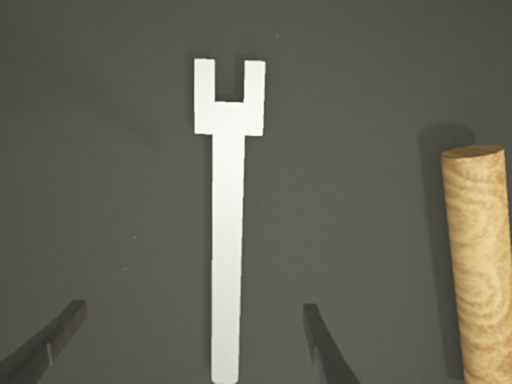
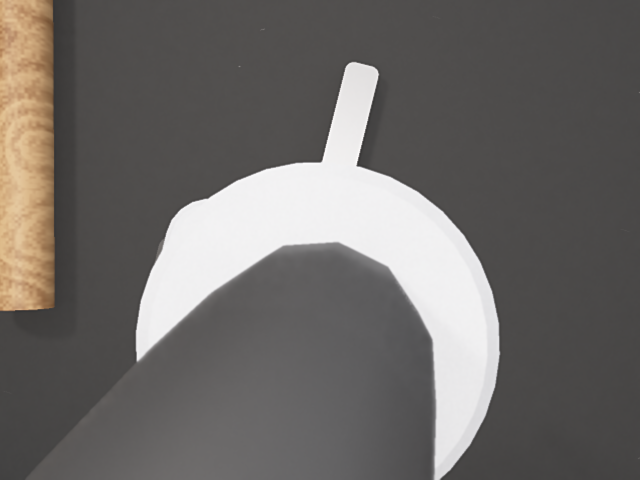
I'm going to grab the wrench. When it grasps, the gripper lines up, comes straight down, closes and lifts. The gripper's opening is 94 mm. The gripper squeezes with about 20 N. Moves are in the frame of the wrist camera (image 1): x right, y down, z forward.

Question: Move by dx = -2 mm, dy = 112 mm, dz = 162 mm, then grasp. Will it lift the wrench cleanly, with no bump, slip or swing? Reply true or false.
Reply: false

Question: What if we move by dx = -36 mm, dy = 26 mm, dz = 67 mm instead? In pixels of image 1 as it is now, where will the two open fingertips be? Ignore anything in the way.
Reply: [78, 317] and [230, 319]

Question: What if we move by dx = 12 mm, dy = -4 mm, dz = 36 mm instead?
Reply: [140, 279] and [315, 282]

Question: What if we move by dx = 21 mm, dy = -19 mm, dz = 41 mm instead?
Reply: [160, 249] and [331, 252]

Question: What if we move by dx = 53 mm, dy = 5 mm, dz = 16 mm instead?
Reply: [213, 309] and [409, 312]

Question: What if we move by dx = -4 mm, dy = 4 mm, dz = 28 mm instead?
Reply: [105, 299] and [288, 302]

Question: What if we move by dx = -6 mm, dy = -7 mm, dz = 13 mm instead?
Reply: [87, 285] and [286, 288]
